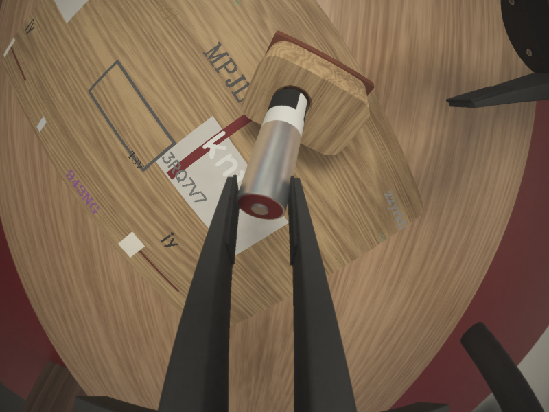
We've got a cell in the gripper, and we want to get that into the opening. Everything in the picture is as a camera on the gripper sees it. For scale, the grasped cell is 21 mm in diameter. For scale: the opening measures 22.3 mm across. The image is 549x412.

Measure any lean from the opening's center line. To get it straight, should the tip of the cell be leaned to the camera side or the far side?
Lean it 7° to the far side.
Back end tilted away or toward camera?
away
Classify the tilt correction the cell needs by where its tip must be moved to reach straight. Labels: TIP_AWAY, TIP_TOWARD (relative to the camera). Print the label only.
TIP_AWAY
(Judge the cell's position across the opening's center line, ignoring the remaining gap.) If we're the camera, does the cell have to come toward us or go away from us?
away from us
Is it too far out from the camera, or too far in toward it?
Too far in toward the camera, 5.0 mm.
